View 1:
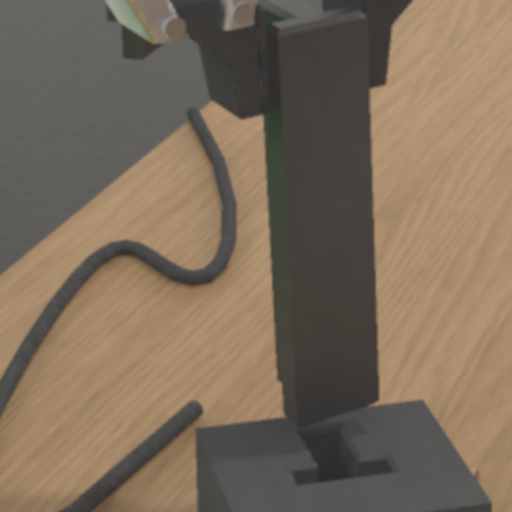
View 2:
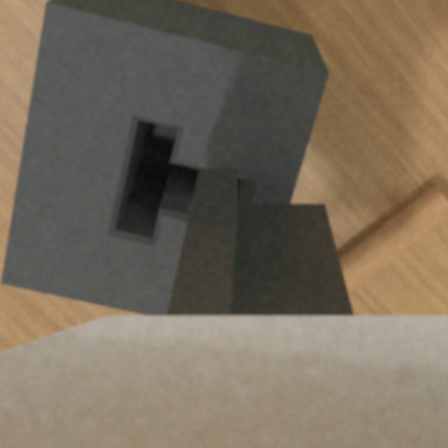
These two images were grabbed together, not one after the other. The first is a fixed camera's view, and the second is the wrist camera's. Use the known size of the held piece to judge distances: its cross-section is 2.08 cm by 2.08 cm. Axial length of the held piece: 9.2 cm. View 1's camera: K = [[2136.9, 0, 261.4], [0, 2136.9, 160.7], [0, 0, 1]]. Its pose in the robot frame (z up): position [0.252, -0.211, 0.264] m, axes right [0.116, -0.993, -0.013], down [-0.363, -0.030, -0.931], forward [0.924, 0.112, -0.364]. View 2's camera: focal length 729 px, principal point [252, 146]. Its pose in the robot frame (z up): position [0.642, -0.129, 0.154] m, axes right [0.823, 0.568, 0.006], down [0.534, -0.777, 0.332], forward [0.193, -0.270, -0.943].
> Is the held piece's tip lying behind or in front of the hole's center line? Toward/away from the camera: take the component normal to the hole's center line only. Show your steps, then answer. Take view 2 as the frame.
View 2: tip at [262, 223], hole at [185, 192]
View 1: tip at [315, 398], hole at [333, 452]
Let g be the gap along the axis, d the offset away from view 2's camera, and s the offset to the right in view 2
s ≈ 13.8 mm
In view 2 it looks 2.6 mm out along the axis: 0.4 g + 0.91 d - 0.12 s = 2.6
In view 1 it looks 11.9 mm out along the axis: 0.87 g + 0.2 d + 0.44 s = 11.9
Solving: g = 6.3 mm, d = 1.9 mm
Answer: Behind

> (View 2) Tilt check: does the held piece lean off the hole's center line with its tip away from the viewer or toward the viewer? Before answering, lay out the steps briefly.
If it were straight, the held piece would be seen about 25° from end-on
It's seen about 23° from end-on
Its back end leans 25 - 23 = 2° toward the viewer, so its tip points away from the viewer
Answer: Away

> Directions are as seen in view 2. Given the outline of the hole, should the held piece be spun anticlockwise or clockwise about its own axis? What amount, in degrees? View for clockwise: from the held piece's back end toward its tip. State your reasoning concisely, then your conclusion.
Across its tip, its midline runs from [208, 223] to [316, 223]
Matched to the hole, that would run from [209, 211] to [314, 236]
So it's rolled about 14° anticlockwise
Answer: Clockwise, 14°
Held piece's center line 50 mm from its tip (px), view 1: [306, 193]
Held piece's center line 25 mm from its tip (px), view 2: [264, 294]
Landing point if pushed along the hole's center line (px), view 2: [261, 208]
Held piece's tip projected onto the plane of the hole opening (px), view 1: [315, 423]
